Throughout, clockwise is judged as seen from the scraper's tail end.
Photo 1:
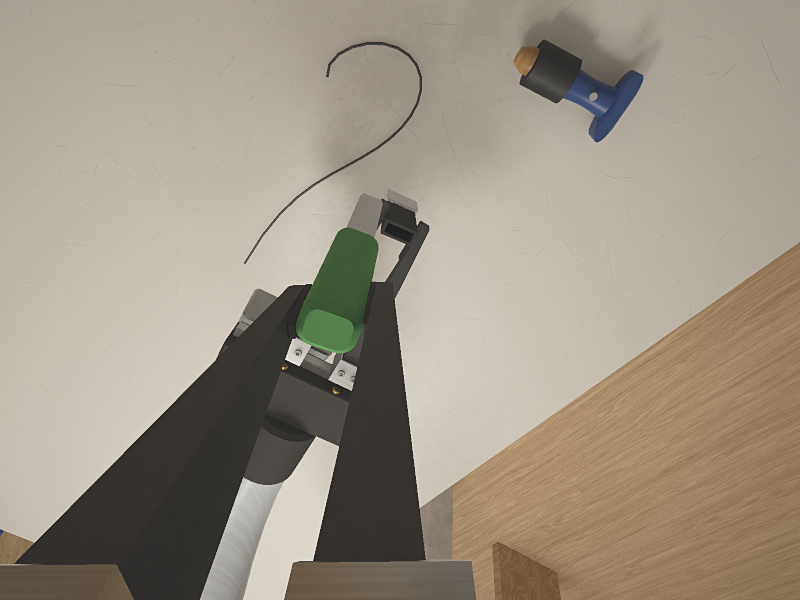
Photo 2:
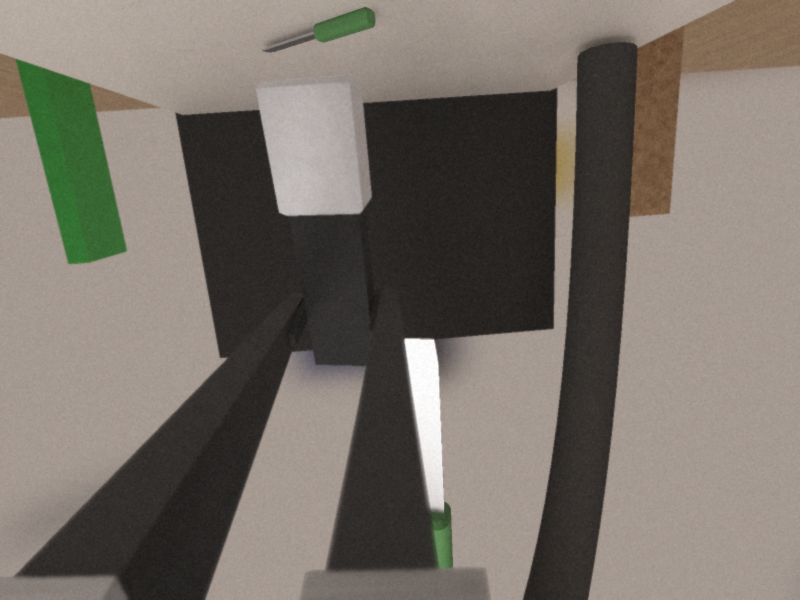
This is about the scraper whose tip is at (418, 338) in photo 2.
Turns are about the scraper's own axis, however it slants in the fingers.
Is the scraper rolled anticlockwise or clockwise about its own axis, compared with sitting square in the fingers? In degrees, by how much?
25° clockwise
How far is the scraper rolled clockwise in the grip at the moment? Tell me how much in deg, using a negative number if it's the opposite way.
25
